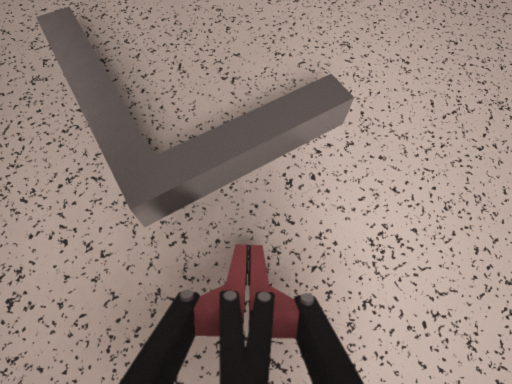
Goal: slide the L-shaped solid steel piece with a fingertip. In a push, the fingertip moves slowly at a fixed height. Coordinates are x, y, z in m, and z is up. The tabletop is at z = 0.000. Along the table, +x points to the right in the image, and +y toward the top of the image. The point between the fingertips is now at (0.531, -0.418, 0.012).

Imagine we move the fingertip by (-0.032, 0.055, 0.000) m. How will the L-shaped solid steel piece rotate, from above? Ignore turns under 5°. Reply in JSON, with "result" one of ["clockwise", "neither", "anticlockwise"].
{"result": "neither"}

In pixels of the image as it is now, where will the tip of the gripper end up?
(190, 155)

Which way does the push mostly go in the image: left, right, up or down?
up

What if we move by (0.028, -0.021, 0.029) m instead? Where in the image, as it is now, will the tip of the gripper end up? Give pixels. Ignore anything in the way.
(324, 292)

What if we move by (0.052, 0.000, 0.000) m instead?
(357, 256)

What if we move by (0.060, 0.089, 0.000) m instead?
(349, 111)

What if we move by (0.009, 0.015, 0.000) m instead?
(266, 226)
